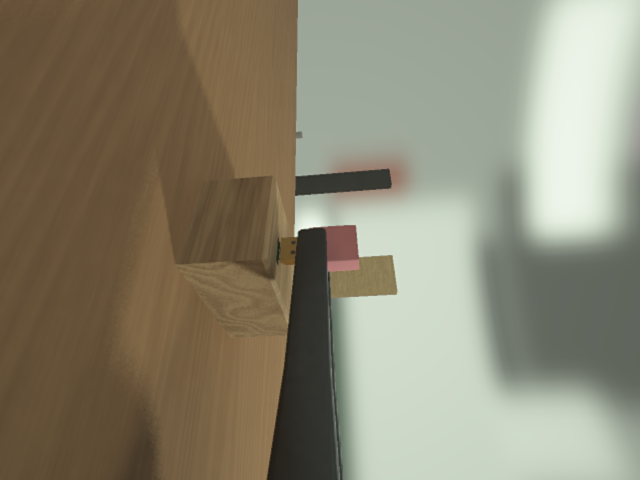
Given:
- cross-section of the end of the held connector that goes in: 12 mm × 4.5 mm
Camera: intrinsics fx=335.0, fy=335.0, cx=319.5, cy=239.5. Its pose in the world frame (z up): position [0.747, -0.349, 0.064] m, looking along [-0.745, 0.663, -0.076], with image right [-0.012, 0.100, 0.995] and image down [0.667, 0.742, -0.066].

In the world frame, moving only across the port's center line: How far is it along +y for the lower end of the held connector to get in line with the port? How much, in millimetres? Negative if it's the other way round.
-0.1
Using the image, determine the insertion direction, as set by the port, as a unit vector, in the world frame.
[0.00, 0.00, -1.00]
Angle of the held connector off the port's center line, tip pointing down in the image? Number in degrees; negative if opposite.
0
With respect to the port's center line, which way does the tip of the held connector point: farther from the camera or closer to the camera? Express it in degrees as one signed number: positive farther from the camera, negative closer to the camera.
0
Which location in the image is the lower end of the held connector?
(281, 251)
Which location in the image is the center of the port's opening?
(278, 251)
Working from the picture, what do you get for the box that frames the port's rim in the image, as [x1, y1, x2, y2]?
[275, 236, 280, 266]
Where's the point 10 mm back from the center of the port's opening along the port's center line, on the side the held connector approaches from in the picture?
(301, 249)
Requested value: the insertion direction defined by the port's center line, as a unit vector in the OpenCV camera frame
[-0.99, 0.07, 0.08]
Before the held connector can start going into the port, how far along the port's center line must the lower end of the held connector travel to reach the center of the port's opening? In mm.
1.3 mm
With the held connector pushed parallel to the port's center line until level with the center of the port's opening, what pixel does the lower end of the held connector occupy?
(278, 251)
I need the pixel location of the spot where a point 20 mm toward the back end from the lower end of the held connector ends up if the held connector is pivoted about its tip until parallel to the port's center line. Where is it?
(327, 248)
